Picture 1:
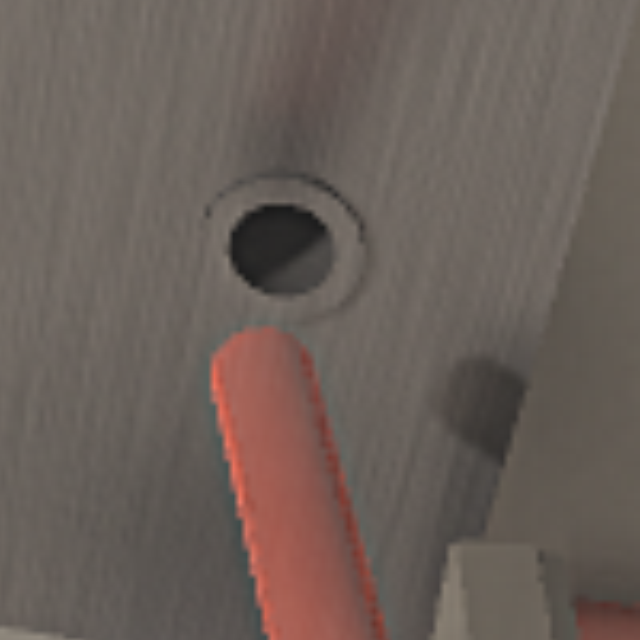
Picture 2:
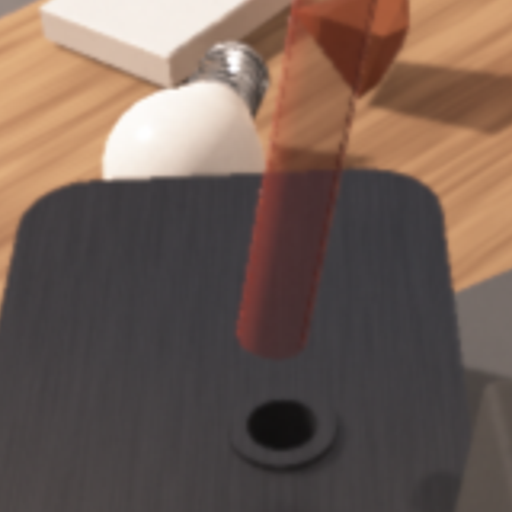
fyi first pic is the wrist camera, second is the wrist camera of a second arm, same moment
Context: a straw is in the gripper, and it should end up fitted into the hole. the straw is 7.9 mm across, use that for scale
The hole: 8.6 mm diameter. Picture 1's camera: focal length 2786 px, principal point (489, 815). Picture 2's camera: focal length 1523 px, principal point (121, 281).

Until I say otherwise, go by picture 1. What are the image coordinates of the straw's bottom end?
(262, 372)
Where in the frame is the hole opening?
(282, 250)
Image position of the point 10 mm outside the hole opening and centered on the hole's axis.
(274, 320)
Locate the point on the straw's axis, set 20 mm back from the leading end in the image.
(300, 528)
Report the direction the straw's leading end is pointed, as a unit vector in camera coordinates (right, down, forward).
[-0.20, -0.66, 0.72]
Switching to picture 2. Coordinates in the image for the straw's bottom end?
(271, 336)
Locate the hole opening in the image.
(281, 424)
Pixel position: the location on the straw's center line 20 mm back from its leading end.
(299, 191)
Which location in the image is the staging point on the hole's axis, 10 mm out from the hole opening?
(278, 364)
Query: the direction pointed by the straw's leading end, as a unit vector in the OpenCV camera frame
[-0.08, 0.78, 0.62]
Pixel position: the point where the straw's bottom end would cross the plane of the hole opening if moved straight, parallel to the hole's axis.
(278, 431)
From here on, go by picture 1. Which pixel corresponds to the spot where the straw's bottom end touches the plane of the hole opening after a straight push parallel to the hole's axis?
(273, 262)
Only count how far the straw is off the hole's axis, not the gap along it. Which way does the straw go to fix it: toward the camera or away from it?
Toward the camera, 1.1 mm.
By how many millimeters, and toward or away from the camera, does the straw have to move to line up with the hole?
1.1 mm toward the camera.
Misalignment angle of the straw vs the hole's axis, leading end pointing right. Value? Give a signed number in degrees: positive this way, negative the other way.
-11
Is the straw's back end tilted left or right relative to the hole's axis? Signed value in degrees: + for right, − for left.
11
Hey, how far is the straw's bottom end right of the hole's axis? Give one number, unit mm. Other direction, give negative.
-0.5
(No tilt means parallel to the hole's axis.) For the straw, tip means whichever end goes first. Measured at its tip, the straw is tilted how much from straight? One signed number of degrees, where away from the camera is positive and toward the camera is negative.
+2°
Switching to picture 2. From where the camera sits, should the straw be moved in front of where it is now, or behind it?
behind
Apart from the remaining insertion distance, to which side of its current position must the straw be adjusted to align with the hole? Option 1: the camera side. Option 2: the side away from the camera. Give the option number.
2
